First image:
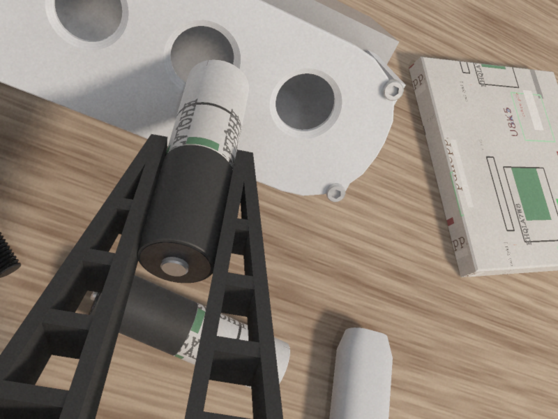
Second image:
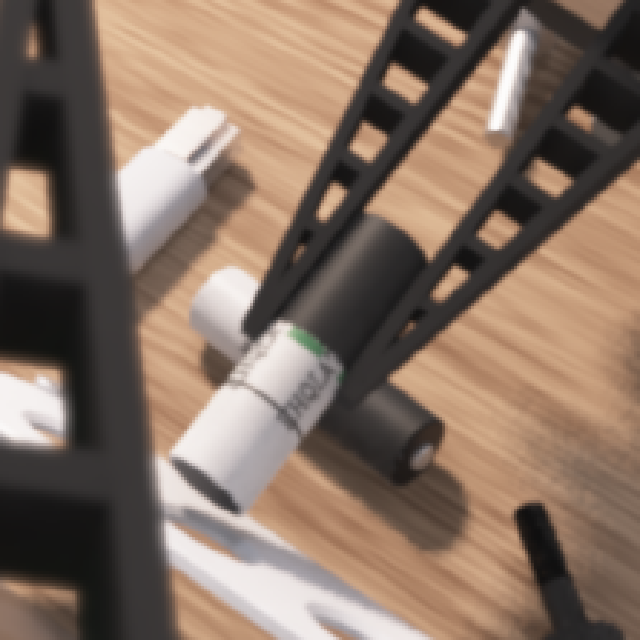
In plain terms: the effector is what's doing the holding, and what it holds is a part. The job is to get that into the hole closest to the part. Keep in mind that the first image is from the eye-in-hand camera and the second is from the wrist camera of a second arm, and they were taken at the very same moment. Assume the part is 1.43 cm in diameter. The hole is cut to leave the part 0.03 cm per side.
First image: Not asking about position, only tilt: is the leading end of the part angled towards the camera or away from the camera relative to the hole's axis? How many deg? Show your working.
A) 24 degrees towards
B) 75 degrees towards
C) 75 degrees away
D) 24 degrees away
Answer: If it were straight, the part would be seen about 17° from end-on
It's seen about 41° from end-on
Its rear end leans 41 - 17 = 24° away from the camera, so its leading end points towards the camera
Final answer: A
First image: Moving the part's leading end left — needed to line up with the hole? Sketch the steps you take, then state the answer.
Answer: Leading end at (218, 83), hole at (202, 59)
Gap along the axis ≈ 4.7 mm
Pushed straight in, it lands at (218, 78)
Its miss has a component of 16.3 px right
Scale that way ≈ 4.26 px/mm
Offset = 16.3 / 4.26 = 3.8 mm
Final answer: Yes
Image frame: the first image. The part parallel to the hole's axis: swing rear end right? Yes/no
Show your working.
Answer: Leading end at (218, 83)
50 mm back along its center line: (175, 263)
If it were straight, that would be at (221, 174)
The difference has a component of 47.5 px left
At about 5.9 px/mm, that's 47.5 / 5.9 = 8.1 mm
Its rear end leans asin(8.1 / 50) = 9° that way, so its leading end points right
Final answer: Yes
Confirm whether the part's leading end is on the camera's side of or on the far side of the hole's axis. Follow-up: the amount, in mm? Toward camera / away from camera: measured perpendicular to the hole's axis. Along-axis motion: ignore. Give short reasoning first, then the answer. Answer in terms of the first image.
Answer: The first image: leading end at (218, 83), hole at (202, 59)
The second image: leading end at (205, 487), hole at (209, 533)
Let g be the gap along the axis, d the offset away from the first image's camera, and s the offset to the right in the first image
s ≈ 3.8 mm
In the first image it looks 5.2 mm out along the axis: 0.25 g + 0.97 d - 0.05 s = 5.2
In the second image it looks 5.6 mm out along the axis: 0.98 g + 0.22 d = 5.6
Solving: g = 4.7 mm, d = 4.3 mm
Final answer: Far side, 4.3 mm
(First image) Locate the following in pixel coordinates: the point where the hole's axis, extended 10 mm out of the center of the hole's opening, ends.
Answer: (201, 71)
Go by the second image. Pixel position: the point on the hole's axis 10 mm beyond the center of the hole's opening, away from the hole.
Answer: (240, 473)
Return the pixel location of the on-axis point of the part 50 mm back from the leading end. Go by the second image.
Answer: (393, 240)
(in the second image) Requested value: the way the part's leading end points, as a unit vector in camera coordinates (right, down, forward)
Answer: [-0.62, 0.70, -0.36]
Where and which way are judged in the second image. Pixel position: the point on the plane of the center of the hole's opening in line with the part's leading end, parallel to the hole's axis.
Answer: (190, 515)
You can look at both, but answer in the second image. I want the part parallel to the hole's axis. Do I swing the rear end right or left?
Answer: Left
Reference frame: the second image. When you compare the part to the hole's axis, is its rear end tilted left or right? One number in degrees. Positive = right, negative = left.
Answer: +10
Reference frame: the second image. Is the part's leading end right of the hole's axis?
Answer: No
